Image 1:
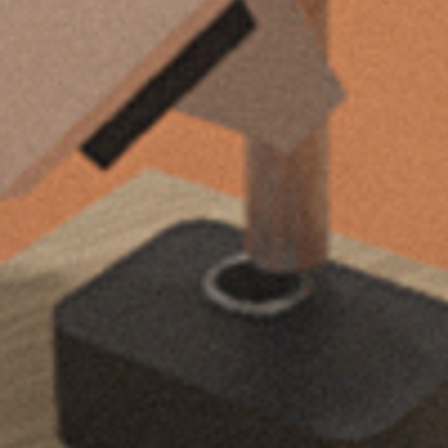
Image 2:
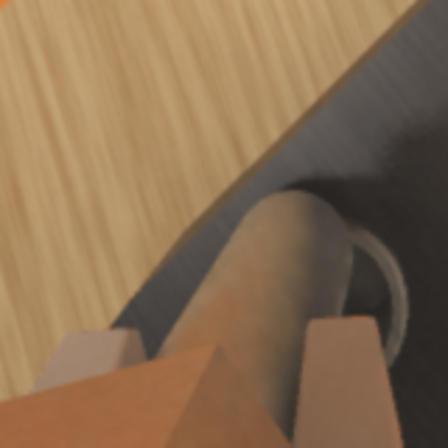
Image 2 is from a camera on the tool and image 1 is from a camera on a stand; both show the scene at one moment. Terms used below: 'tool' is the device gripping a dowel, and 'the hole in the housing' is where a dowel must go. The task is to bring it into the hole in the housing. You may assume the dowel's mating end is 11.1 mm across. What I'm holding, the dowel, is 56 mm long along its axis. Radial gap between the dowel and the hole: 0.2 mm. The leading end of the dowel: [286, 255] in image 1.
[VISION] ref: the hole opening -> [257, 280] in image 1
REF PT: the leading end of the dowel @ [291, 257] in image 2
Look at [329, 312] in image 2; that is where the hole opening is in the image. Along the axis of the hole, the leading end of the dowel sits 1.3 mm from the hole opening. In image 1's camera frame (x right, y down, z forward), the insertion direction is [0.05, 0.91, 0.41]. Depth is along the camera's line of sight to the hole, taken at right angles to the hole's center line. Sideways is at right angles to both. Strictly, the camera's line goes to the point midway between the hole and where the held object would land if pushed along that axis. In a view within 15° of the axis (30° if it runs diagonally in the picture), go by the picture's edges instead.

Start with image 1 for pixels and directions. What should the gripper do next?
Move the dowel 0.0038 m left and 0.0043 m toward the camera. Then slide it straight in.
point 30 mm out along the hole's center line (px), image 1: [255, 76]
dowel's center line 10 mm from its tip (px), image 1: [286, 189]
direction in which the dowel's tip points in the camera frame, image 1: [0.05, 0.91, 0.41]
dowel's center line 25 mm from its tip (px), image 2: [227, 405]
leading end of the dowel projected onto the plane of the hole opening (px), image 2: [294, 252]
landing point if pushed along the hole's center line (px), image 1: [286, 264]
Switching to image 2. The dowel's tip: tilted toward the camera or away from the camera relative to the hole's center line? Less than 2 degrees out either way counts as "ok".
ok
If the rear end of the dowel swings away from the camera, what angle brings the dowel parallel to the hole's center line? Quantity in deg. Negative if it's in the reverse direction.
0.0
